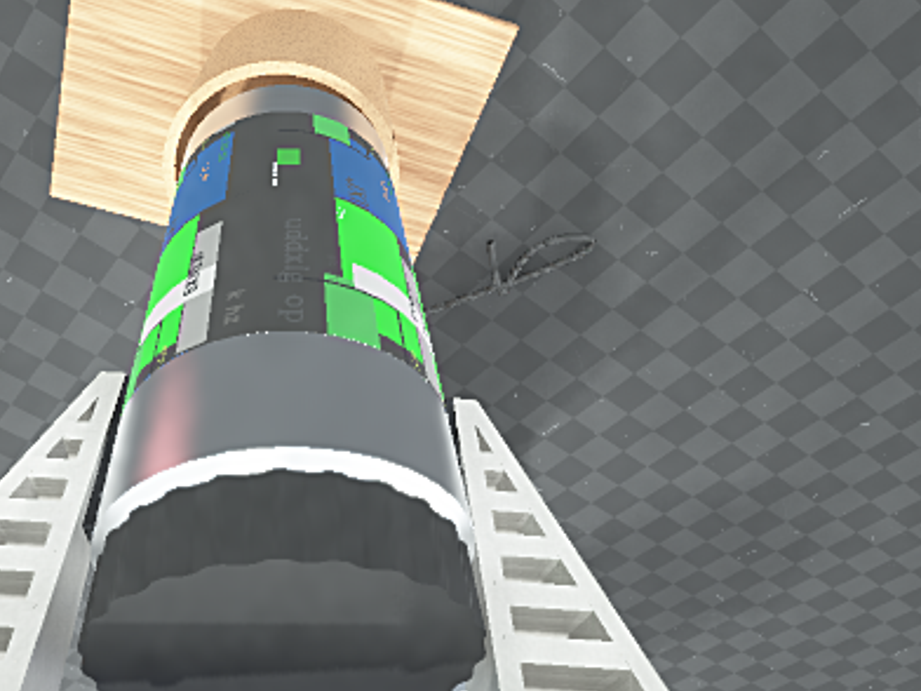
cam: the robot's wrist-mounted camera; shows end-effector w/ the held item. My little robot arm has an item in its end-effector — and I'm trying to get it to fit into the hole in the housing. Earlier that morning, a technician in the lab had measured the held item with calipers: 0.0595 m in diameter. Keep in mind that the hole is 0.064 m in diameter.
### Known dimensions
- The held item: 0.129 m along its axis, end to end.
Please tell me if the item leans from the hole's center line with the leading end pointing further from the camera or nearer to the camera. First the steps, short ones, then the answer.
Leading end at [286, 176]
50 mm back along its center line: [286, 290]
If it were straight, that would be at [272, 273]
The difference has a component of 15.4 px further from the camera
At about 3.54 px/mm, that's 15.4 / 3.54 = 4.4 mm
Its tail end leans asin(4.4 / 50) = 5° that way, so its leading end points nearer to the camera
So: Nearer
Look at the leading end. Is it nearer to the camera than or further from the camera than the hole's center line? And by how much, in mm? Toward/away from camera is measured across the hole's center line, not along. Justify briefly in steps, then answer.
Leading end at [286, 176], hole at [280, 177]
Gap along the axis ≈ 5.0 mm
Pushed straight in, it lands at [287, 169]
Its miss has a component of 9.5 px nearer to the camera
Scale that way ≈ 3.0 px/mm
Offset = 9.5 / 3.0 = 3.2 mm
So: 3.2 mm nearer
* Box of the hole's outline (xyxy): [174, 74, 387, 265]
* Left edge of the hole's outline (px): [174, 161]
